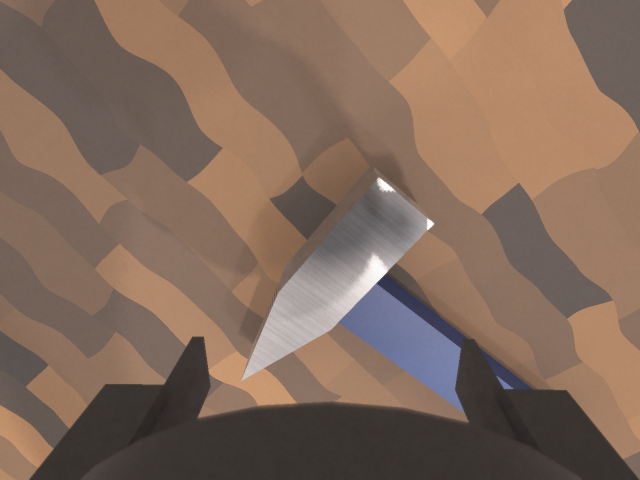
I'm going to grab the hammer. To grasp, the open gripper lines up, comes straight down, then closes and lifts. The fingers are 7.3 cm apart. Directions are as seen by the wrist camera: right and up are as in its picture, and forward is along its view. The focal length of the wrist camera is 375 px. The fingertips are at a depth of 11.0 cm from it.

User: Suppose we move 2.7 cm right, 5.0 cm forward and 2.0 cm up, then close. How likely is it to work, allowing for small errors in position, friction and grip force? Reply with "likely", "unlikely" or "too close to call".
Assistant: unlikely

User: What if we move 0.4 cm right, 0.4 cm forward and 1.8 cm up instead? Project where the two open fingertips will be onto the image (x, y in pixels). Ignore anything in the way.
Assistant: (226, 296) and (467, 297)

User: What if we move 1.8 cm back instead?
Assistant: (186, 383) and (484, 387)

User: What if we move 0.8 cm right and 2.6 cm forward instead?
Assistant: (250, 337) and (452, 339)

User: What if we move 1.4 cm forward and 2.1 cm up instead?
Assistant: (220, 284) and (442, 285)
